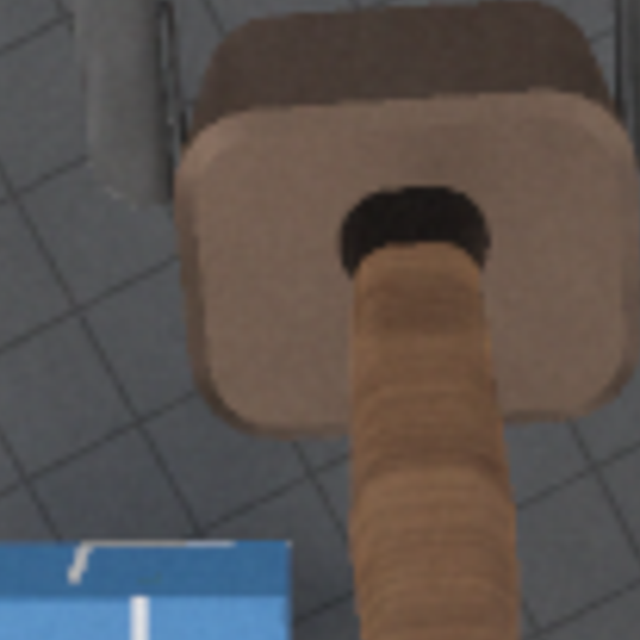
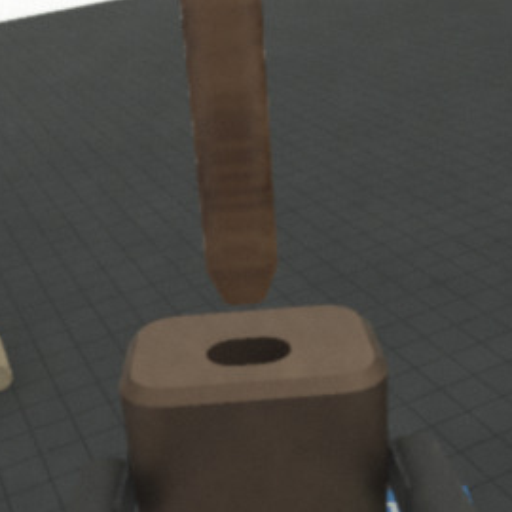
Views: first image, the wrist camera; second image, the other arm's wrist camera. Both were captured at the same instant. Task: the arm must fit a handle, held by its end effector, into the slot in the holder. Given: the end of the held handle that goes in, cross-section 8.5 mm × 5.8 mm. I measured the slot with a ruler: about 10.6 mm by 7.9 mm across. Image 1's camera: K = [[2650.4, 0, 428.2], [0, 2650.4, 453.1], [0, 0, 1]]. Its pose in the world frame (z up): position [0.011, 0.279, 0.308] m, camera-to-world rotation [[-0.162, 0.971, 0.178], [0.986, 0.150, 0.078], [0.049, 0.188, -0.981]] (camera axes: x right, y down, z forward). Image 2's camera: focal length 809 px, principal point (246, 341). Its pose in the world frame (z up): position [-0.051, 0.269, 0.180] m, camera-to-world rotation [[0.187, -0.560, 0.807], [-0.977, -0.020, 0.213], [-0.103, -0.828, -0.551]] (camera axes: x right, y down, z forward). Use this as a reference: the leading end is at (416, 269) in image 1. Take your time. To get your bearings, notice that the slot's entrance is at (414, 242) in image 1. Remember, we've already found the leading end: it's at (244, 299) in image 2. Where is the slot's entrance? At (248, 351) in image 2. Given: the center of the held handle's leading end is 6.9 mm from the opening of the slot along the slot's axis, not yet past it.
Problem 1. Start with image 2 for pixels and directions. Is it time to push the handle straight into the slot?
Yes. It's lined up and straight, so push it straight in.
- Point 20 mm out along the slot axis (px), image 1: (419, 326)
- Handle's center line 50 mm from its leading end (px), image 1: (434, 545)
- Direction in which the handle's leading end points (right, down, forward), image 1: [-0.02, -0.34, 0.94]
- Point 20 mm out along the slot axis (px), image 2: (236, 192)
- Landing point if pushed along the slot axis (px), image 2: (248, 351)
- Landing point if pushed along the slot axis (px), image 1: (414, 242)
